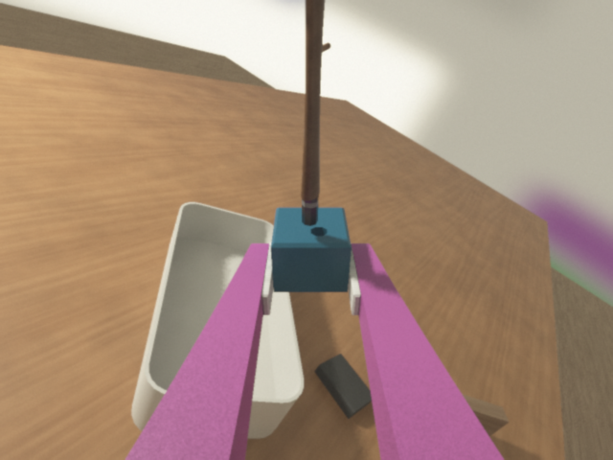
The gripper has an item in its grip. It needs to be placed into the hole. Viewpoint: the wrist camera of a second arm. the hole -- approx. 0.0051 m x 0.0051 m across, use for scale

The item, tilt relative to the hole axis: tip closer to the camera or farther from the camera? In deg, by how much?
farther, 1.3 deg
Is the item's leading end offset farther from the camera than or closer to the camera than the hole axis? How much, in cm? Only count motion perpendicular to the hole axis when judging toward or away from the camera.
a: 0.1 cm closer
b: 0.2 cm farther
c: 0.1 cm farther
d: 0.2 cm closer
d
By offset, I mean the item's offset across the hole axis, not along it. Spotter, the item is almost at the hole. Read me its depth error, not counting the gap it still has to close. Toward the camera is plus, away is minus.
+2 mm
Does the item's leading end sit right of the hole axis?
no
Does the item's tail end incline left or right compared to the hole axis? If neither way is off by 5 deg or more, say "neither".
neither
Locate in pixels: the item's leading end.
[309, 221]
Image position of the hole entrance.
[318, 231]
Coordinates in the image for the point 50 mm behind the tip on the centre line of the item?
[314, 27]
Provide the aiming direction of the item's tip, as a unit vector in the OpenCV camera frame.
[-0.02, 0.83, 0.56]
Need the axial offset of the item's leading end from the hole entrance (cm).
0.5 cm
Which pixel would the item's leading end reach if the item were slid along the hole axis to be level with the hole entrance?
[309, 234]
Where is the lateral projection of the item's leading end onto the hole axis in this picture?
[319, 218]
